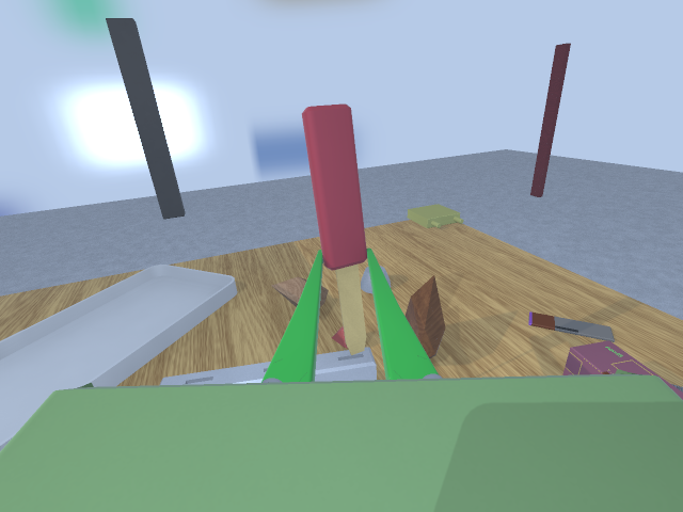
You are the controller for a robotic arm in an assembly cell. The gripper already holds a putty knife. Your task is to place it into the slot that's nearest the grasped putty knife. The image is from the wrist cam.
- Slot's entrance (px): (350, 357)
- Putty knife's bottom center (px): (357, 352)
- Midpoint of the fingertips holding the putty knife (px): (345, 251)
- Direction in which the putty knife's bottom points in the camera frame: [0.13, 0.95, 0.28]
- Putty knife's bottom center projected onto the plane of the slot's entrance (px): (357, 353)
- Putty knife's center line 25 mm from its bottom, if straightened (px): (355, 313)
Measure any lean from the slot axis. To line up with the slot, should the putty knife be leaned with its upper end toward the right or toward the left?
Its upper end should be leaned toward the right.
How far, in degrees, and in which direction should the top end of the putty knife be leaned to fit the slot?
4° to the right
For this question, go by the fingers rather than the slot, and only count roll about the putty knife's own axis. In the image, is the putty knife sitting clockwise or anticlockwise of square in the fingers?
anticlockwise
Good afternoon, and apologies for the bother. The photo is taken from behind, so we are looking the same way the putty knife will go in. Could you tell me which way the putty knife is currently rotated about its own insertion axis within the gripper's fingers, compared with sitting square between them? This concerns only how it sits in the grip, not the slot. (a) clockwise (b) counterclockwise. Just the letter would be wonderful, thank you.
b
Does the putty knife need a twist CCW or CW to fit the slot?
It needs a 17° twist CW.
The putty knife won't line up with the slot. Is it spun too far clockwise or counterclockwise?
It's spun 17° too far counterclockwise.
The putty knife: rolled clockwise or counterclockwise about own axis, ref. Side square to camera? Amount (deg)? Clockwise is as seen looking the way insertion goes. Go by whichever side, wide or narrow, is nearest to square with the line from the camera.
Counterclockwise, 23 deg
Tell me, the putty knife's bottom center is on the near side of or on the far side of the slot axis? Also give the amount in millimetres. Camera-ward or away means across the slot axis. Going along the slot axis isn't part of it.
Far side, 2.9 mm
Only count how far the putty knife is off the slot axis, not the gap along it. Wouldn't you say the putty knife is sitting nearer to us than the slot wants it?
No
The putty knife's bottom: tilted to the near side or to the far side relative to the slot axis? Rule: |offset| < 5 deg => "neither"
Near side
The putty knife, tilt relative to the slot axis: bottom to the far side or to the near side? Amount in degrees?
Near side, 8 deg
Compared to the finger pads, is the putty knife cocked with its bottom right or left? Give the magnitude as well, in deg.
Right, 6 deg
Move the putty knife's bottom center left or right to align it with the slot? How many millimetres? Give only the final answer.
Left, 3.9 mm
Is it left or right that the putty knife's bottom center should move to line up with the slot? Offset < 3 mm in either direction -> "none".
Left
